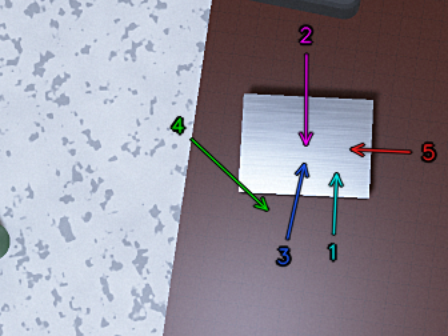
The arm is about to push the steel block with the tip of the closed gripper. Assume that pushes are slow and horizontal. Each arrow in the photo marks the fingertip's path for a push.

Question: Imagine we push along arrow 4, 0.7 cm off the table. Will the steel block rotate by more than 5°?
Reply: Yes
